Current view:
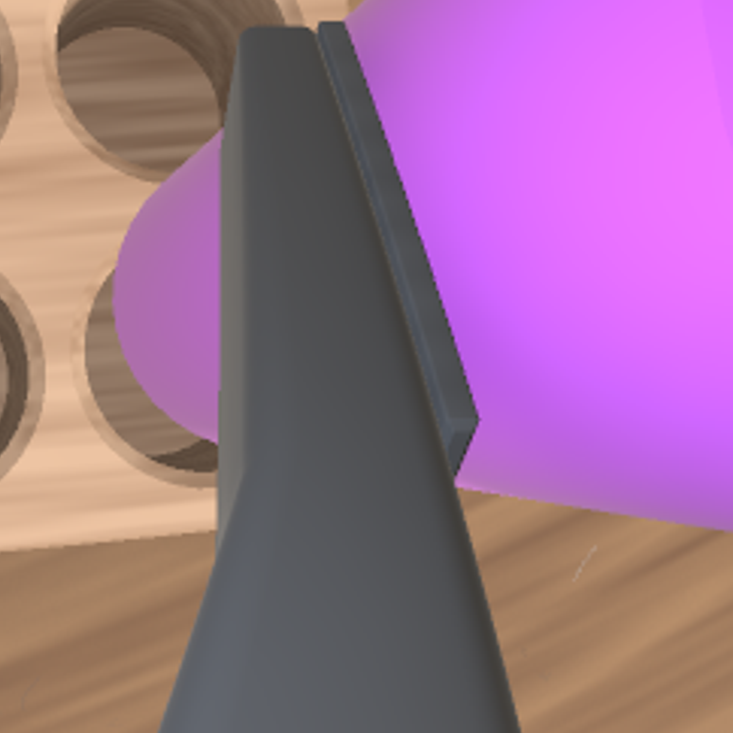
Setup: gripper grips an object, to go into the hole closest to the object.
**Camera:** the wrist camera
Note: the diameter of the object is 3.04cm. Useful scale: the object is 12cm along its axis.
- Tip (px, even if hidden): (259, 298)
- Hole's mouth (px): (208, 348)
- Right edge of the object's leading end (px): (384, 296)
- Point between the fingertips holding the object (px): (628, 95)
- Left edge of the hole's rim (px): (85, 349)
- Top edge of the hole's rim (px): (206, 225)
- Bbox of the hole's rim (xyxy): [85, 225, 328, 472]
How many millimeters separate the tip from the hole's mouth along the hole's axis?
Unclear from nearly end-on: about 19 to 39 mm. A look from the side would settle it.
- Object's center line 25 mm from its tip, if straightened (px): (323, 280)
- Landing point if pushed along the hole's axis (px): (198, 315)
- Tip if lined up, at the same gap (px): (273, 338)
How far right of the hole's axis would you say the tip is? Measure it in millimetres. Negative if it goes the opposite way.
-1.3
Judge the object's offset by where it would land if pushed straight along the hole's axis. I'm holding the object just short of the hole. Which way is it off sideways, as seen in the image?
Left.
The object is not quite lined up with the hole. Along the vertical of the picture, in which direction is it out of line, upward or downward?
Upward
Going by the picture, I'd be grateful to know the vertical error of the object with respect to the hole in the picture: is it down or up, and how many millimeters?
Up, 4.1 mm
